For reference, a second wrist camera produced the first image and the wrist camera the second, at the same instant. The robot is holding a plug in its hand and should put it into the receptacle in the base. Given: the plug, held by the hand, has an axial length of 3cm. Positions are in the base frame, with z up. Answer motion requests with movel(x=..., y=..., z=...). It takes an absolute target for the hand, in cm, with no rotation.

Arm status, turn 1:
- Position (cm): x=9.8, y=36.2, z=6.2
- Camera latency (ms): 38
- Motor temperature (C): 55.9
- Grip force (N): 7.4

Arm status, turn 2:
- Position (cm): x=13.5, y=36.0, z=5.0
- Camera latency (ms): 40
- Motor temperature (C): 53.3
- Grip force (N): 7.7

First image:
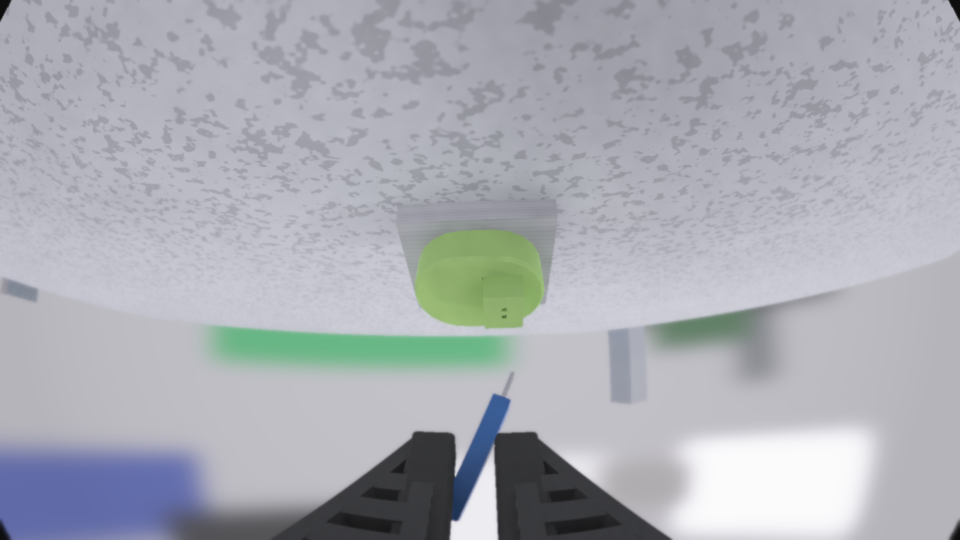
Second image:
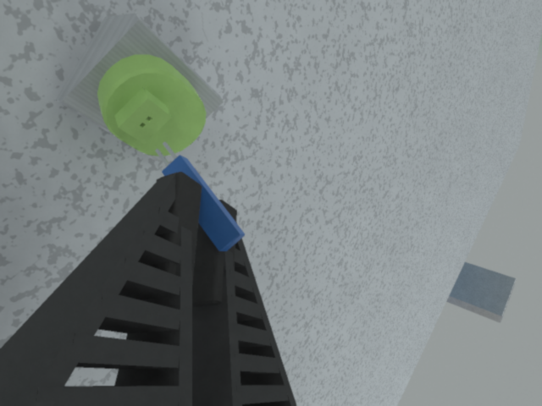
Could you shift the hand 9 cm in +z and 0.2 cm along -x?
movel(x=13.3, y=36.0, z=14.0)

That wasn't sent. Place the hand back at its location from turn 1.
movel(x=9.8, y=36.2, z=6.2)

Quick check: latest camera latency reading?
40 ms
